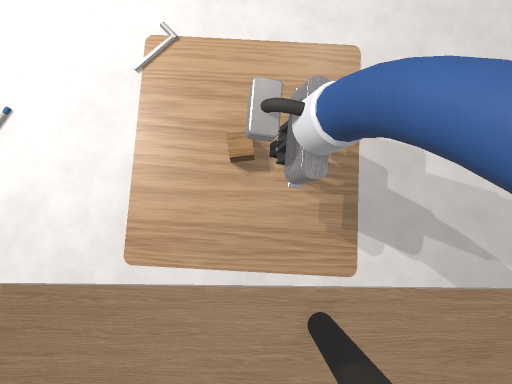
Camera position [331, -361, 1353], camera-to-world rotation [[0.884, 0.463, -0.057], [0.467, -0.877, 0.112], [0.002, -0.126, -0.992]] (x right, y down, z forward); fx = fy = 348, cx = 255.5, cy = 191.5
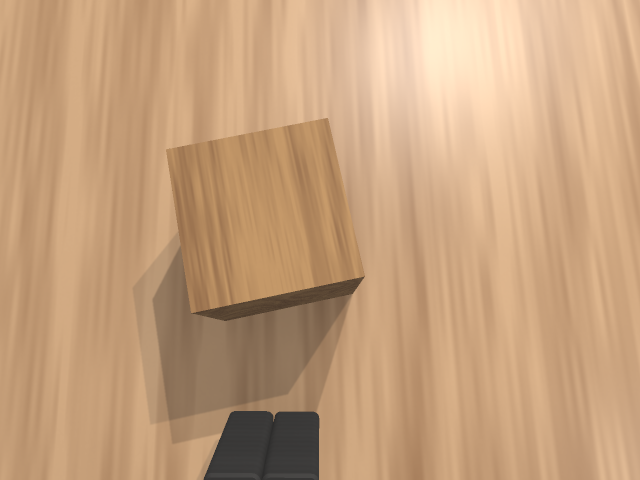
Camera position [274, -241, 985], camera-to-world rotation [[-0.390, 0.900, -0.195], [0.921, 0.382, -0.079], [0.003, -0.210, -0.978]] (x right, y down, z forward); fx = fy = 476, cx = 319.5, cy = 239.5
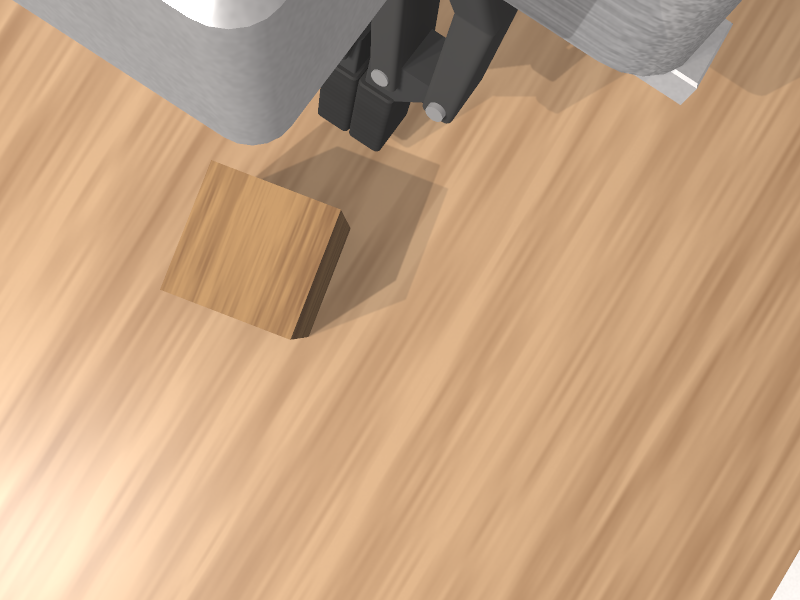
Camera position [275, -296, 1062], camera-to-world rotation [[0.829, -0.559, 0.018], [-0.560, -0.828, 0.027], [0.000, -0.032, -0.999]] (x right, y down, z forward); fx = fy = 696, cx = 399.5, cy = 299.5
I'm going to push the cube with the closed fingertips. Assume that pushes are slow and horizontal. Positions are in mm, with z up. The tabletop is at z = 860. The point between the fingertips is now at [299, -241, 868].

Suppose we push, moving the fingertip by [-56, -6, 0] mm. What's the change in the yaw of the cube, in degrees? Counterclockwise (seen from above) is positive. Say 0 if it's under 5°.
36

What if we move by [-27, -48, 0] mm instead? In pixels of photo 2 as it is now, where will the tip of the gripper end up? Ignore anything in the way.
[142, 257]

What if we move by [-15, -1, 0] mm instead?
[294, 379]

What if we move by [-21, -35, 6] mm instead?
[170, 297]
